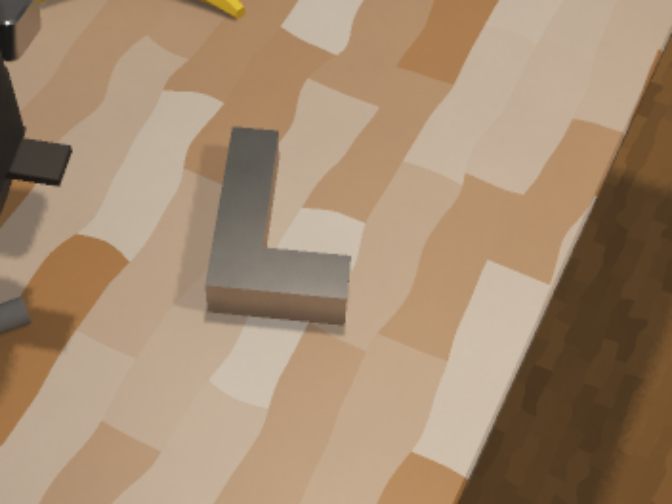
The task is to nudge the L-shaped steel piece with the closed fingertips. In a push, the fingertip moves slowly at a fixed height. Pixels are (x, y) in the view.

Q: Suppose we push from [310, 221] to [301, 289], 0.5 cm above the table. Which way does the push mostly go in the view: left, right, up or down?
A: down

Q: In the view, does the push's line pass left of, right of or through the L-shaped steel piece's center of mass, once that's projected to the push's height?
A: Right of it

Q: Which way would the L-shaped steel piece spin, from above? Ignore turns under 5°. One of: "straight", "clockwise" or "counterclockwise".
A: clockwise
